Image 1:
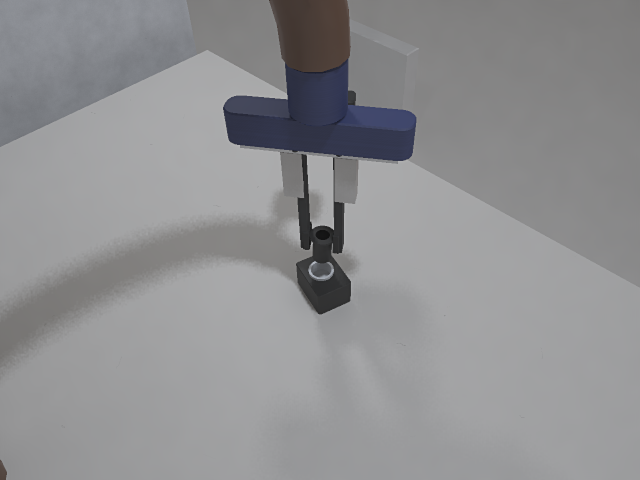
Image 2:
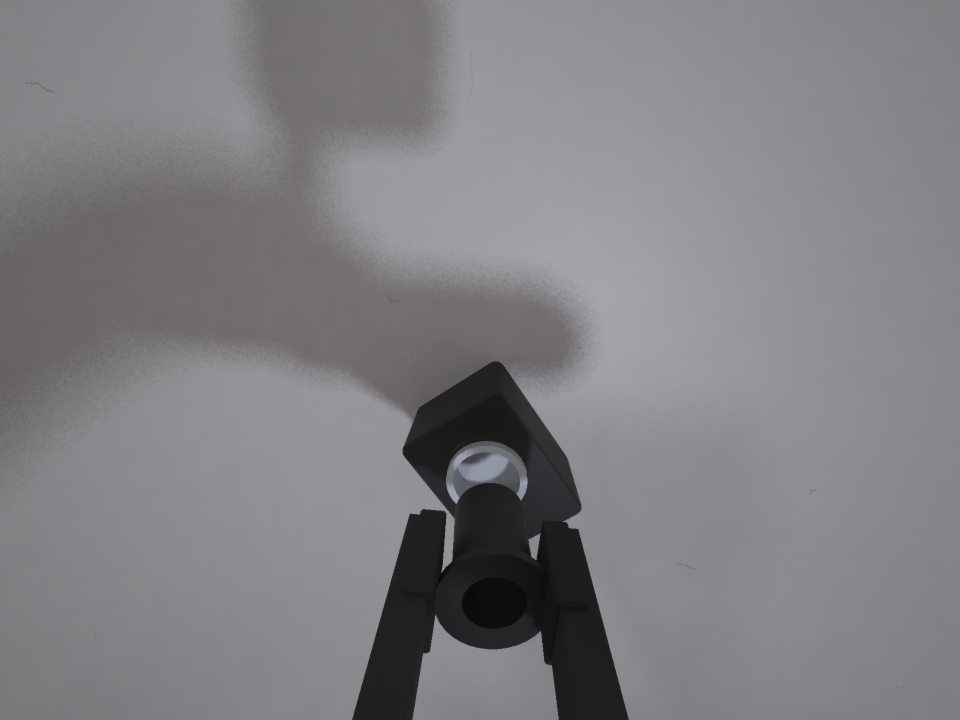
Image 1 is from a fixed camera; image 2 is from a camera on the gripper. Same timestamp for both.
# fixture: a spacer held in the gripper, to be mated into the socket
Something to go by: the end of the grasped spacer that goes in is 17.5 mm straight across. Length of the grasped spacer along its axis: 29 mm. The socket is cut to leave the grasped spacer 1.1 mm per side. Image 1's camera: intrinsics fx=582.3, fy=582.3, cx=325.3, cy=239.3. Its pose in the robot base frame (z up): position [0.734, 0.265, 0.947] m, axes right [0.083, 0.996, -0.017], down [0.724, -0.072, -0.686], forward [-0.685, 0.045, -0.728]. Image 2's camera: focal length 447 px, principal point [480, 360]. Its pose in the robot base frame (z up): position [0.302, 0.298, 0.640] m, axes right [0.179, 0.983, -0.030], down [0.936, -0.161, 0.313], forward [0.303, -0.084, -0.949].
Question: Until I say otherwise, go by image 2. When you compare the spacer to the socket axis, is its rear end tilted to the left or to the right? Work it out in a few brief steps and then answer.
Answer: Tip at [489, 512]
20 mm back along its center line: [492, 570]
If it were straight, that would be at [488, 571]
The difference has a component of 4.2 px to the right
At about 4.67 px/mm, that's 4.2 / 4.67 = 0.9 mm
Its rear end leans asin(0.9 / 20) = 3° that way, so its tip points to the left
=> right
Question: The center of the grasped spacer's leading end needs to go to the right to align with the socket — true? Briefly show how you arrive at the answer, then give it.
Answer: Tip at [489, 512], socket at [486, 482]
Gap along the axis ≈ 16.5 mm
Pushed straight in, it lands at [489, 476]
Its miss has a component of 3.0 px to the right
Scale that way ≈ 3.42 px/mm
Offset = 3.0 / 3.42 = 0.9 mm
=> no
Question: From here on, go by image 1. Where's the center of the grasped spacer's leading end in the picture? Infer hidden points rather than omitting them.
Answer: [321, 256]
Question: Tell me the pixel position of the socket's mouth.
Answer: [321, 269]
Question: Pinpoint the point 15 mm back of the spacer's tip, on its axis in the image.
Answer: [322, 245]
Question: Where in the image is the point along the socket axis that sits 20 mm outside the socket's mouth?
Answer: [320, 255]
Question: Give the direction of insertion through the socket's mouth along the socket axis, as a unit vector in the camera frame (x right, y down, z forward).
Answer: [0.02, 0.69, 0.73]
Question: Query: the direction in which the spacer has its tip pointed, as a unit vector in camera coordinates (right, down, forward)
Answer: [-0.03, 0.69, 0.72]
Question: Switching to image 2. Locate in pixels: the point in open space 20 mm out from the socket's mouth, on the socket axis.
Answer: [485, 527]
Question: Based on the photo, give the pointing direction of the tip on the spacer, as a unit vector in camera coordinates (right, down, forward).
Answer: [-0.02, -0.30, 0.95]
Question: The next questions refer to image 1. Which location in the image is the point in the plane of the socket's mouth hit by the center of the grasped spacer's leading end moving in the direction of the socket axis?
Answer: [322, 267]
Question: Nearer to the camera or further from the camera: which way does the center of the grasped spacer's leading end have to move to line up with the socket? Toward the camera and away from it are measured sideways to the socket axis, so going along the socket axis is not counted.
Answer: nearer
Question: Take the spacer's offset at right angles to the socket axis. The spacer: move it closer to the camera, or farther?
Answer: Closer
